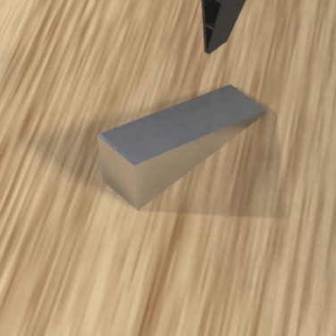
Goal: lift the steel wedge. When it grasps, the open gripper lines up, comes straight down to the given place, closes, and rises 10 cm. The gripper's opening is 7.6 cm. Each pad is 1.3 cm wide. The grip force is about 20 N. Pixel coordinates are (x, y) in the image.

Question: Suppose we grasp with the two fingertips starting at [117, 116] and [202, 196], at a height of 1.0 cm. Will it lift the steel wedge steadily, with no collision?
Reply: Yes.
